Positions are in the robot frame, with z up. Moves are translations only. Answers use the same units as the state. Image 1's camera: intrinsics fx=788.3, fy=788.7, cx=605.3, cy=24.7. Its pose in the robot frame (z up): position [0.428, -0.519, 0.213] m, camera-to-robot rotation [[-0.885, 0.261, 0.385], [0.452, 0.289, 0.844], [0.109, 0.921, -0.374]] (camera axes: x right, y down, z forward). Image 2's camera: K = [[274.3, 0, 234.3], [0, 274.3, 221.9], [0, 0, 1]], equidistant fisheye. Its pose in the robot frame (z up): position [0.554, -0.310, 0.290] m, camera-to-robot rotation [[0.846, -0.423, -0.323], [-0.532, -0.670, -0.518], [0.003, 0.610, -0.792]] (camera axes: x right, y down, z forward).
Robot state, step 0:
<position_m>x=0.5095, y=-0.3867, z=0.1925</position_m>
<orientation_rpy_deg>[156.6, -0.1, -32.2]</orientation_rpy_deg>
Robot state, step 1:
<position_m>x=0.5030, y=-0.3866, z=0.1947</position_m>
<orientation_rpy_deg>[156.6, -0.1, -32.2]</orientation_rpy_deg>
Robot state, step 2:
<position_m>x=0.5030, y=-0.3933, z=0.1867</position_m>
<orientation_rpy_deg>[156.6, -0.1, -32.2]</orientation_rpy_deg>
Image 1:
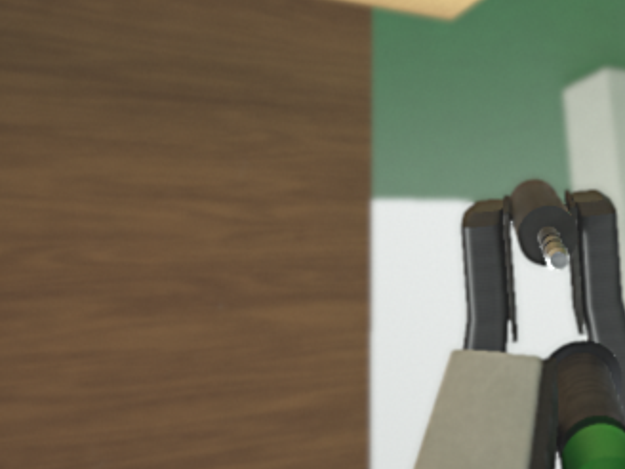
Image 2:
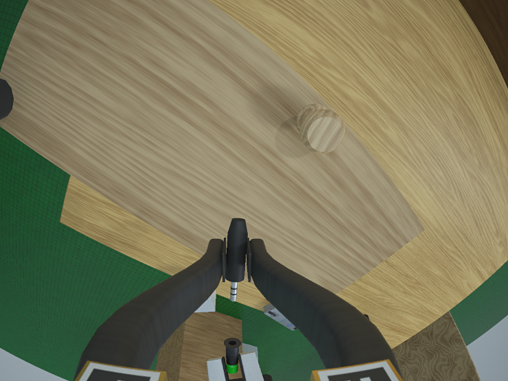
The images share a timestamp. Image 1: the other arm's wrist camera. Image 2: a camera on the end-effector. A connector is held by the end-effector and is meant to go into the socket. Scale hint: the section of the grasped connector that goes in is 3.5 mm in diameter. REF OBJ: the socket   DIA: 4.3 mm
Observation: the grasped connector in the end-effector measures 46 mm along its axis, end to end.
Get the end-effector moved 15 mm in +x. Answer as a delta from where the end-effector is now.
x=0.0150, y=0.0000, z=0.0000
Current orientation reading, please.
[156.6, -0.1, -32.2]
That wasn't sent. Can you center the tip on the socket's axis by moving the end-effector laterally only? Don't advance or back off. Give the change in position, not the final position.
x=0.0013, y=0.0023, z=0.0062
